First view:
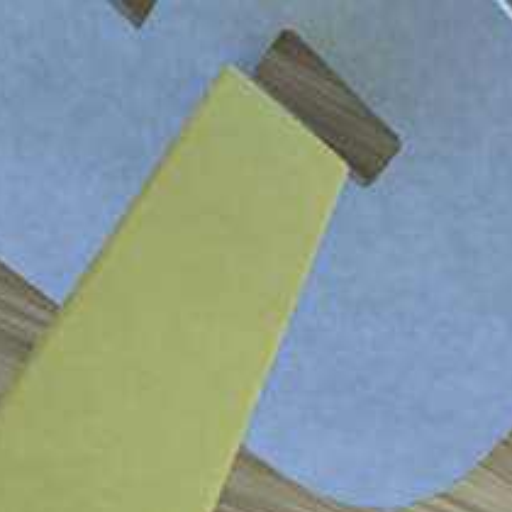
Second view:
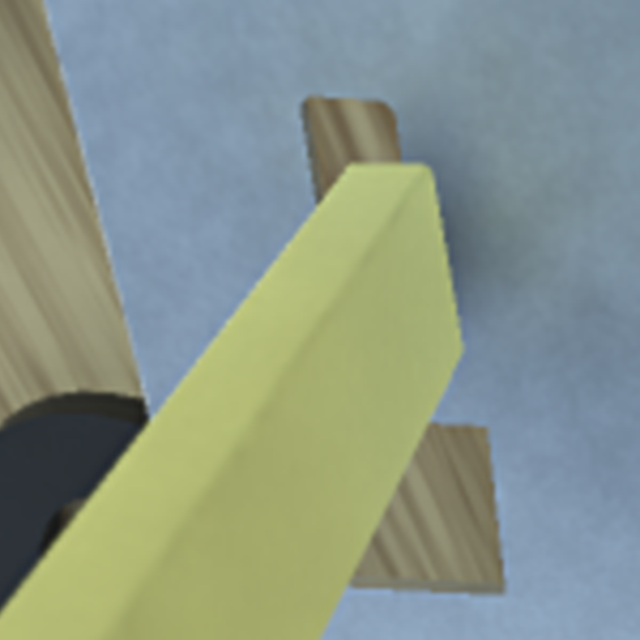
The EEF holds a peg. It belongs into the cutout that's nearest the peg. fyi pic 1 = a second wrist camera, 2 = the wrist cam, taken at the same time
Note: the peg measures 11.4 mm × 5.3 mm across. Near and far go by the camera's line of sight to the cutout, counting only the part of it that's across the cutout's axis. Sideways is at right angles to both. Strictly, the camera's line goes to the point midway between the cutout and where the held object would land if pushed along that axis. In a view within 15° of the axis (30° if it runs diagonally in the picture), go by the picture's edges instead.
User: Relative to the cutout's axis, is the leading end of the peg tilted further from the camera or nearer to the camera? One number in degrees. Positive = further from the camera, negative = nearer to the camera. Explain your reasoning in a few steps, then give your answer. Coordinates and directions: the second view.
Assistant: If it were straight, the peg would be seen about 23° from end-on
It's seen about 23° from end-on
Its tail end leans 23 - 23 = 0°
Answer: 0
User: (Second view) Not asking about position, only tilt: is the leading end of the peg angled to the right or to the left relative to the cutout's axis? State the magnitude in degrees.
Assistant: 1 degree right
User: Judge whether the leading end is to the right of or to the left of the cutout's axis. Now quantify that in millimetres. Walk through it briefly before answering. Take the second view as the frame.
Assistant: Leading end at (406, 264), cutout at (361, 204)
Gap along the axis ≈ 4.3 mm
Pushed straight in, it lands at (419, 240)
Its miss has a component of 68.9 px to the right
Scale that way ≈ 17.77 px/mm
Offset = 68.9 / 17.77 = 3.9 mm
Answer: 3.9 mm right
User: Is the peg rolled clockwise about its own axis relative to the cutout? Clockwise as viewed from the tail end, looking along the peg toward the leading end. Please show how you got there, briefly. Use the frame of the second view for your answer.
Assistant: Across its leading end, its midline runs from (364, 264) to (448, 265)
Matched to the cutout, that would run from (364, 262) to (449, 267)
So it's rolled about 3° anticlockwise
Answer: No
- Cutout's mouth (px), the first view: (327, 111)
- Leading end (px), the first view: (275, 141)
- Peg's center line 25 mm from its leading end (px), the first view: (207, 269)
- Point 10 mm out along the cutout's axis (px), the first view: (305, 154)
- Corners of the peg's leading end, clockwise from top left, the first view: (227, 59), (351, 167), (318, 215), (195, 113)
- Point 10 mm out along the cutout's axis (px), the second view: (325, 260)
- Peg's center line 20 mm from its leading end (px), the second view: (329, 390)
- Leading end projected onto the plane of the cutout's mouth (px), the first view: (285, 123)
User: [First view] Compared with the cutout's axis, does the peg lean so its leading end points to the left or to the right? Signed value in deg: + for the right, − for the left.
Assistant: -1
